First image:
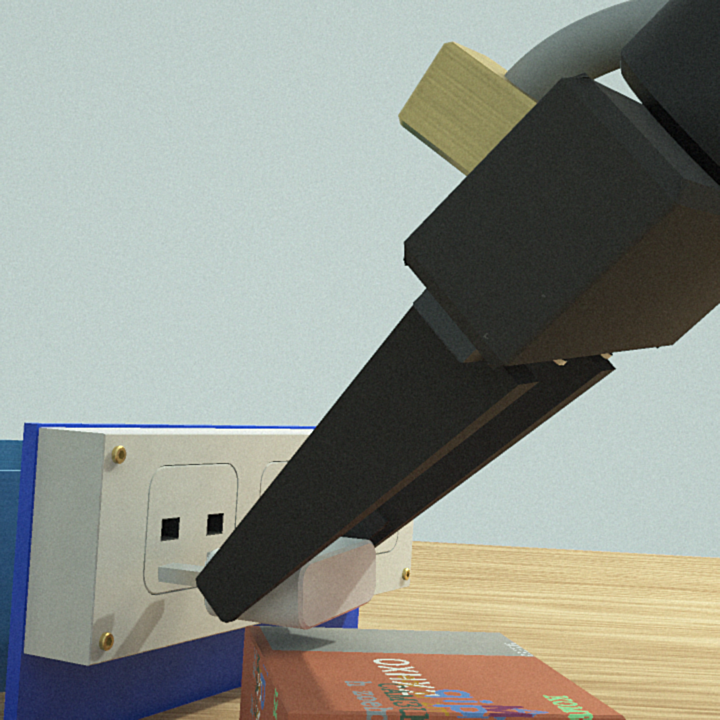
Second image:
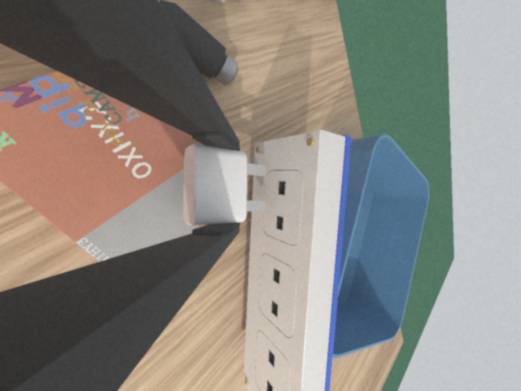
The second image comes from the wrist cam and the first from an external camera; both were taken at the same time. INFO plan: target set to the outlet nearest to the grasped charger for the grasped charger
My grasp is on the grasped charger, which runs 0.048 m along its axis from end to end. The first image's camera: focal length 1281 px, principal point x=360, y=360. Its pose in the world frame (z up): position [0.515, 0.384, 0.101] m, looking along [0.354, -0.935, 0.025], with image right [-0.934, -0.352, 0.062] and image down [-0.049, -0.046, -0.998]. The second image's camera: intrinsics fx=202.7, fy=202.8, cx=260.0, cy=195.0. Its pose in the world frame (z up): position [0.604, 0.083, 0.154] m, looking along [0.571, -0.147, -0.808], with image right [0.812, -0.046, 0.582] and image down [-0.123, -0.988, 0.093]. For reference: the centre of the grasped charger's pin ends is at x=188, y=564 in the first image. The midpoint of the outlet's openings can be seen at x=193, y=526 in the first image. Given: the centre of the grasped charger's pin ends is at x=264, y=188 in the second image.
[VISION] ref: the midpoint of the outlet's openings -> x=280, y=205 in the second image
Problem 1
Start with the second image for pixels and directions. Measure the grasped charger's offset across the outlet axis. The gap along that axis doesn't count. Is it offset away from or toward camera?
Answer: Away

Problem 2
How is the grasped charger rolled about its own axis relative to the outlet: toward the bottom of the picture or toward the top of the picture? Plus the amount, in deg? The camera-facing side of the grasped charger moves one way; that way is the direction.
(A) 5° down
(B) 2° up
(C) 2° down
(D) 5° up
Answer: D

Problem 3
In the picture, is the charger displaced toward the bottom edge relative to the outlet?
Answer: No

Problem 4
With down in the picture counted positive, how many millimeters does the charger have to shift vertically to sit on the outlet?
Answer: 11.1 mm

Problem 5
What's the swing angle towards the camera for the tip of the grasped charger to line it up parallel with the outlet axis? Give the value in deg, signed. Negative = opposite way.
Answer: 1

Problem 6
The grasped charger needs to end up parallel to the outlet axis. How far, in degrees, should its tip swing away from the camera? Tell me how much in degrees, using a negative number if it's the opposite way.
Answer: -1
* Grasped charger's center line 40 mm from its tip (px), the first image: x=314, y=579
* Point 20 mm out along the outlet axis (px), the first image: x=252, y=534
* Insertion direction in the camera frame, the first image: [-0.88, -0.04, 0.46]
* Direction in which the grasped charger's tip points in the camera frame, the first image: [-0.88, -0.02, 0.48]
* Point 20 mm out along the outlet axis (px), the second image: x=254, y=206
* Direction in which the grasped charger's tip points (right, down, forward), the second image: [0.80, 0.01, 0.60]
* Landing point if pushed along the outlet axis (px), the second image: x=272, y=188
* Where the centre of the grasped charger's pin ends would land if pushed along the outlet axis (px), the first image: x=169, y=561
